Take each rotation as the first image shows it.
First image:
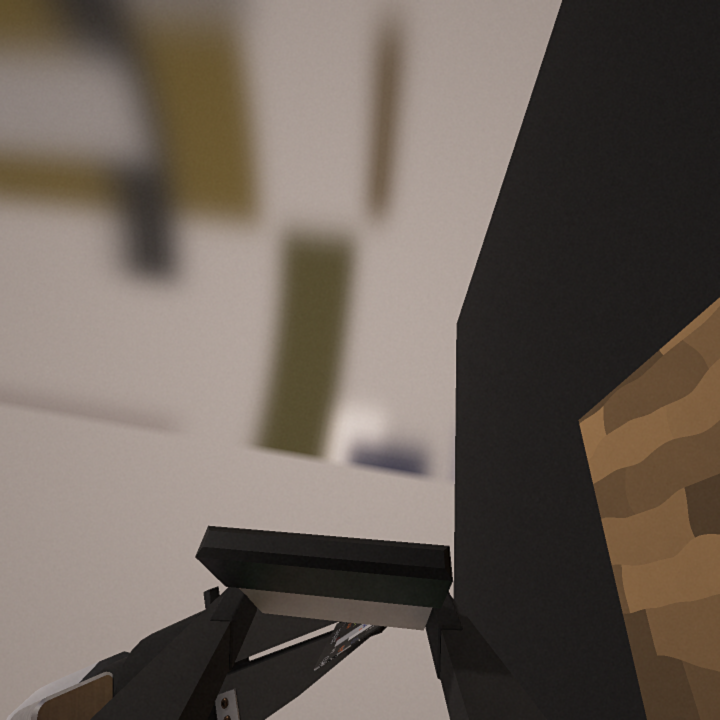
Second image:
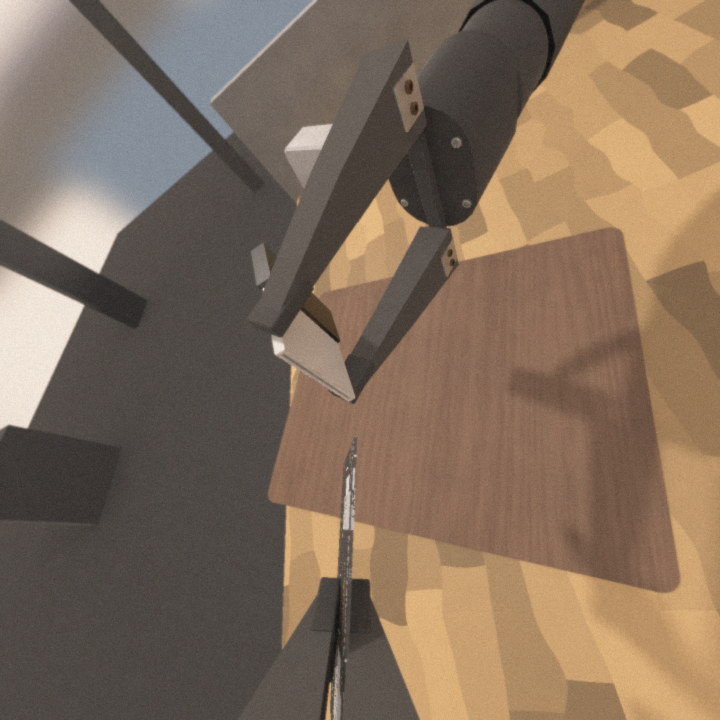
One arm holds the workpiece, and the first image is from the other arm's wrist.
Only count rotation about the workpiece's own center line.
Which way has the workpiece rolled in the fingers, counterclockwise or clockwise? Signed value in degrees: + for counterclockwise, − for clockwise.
6.9
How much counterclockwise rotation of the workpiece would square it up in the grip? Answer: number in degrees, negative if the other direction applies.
-6.9
